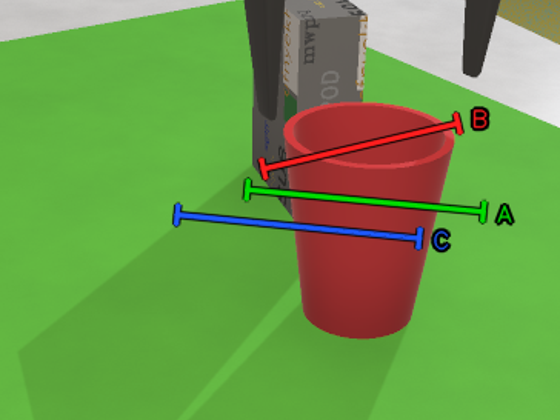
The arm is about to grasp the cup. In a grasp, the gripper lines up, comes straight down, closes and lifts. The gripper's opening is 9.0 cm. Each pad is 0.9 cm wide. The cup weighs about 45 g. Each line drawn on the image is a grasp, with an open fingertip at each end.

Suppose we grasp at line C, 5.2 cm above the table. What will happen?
A finger catches its edge, and pushes it aside.
